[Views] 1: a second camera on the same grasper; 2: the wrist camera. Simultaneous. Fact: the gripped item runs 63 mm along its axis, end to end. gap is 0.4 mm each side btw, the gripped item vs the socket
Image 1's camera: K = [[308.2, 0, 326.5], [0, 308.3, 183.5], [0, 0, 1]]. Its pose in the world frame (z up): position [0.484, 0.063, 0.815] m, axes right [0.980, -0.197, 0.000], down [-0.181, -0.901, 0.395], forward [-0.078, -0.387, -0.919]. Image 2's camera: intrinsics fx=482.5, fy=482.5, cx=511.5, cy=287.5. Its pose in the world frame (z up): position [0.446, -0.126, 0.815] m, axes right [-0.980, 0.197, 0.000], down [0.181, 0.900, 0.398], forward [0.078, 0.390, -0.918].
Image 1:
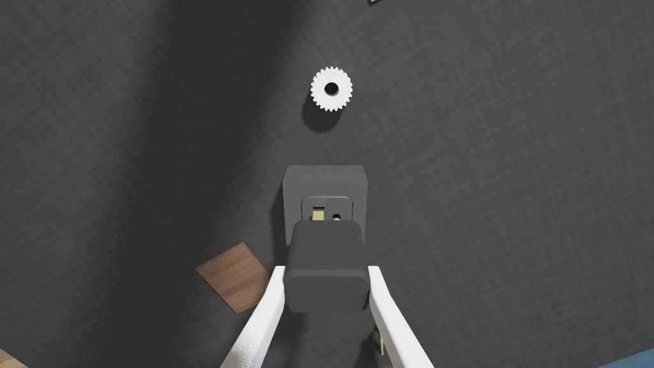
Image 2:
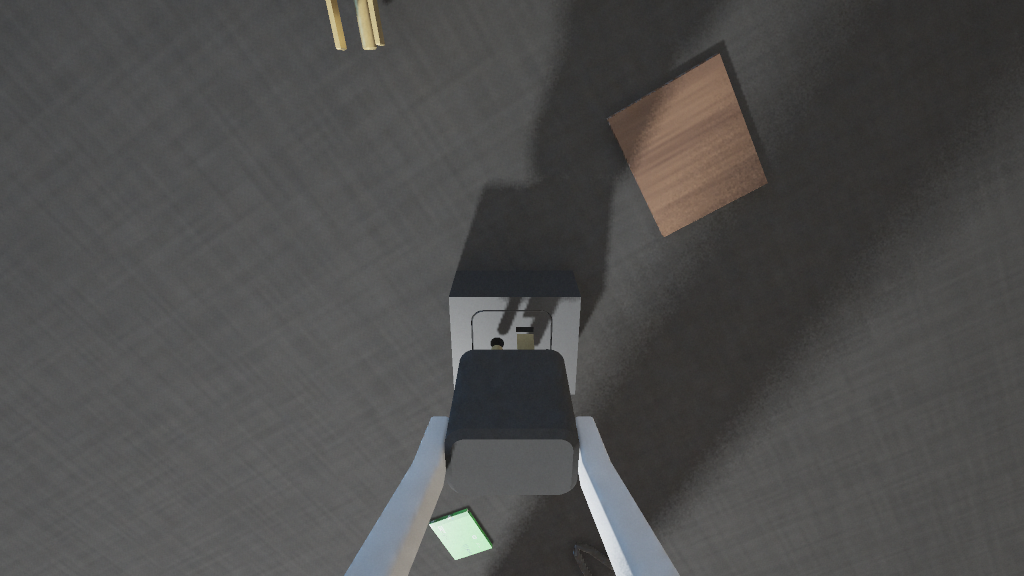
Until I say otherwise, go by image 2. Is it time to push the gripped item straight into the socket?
Yes. It's lined up and straight, so slide it straight in.
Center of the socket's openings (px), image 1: [327, 217]
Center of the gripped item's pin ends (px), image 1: [327, 220]
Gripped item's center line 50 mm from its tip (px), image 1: [327, 275]
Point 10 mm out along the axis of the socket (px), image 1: [327, 226]
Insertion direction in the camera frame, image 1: [0.00, -0.39, 0.92]
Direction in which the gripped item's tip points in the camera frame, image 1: [0.00, -0.39, 0.92]
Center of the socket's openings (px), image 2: [511, 343]
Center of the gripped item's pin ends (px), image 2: [511, 349]
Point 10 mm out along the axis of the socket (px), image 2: [511, 356]
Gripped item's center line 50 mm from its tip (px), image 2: [511, 436]
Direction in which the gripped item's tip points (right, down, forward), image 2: [0.00, -0.40, 0.92]
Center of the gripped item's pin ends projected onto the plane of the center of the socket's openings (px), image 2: [511, 343]
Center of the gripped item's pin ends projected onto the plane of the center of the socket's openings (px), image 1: [327, 217]

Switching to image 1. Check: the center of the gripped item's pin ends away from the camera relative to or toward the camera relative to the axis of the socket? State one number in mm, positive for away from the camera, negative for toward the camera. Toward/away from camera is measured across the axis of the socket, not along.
0
